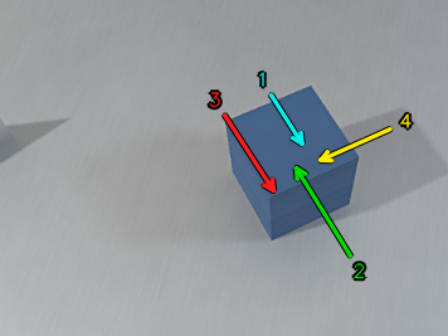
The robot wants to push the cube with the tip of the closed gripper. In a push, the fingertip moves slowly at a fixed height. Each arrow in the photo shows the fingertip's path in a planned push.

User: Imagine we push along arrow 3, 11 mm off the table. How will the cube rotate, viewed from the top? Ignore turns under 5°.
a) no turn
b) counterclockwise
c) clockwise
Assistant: b
